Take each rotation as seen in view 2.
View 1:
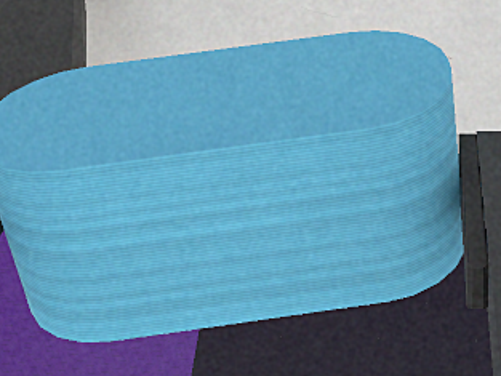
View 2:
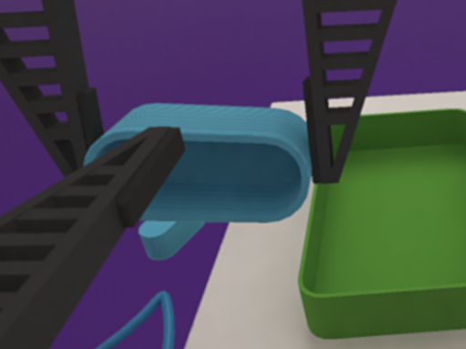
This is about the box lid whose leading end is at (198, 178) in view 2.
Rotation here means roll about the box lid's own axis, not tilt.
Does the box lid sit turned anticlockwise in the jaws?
No
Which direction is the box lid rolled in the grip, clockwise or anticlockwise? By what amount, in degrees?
Clockwise, 7°
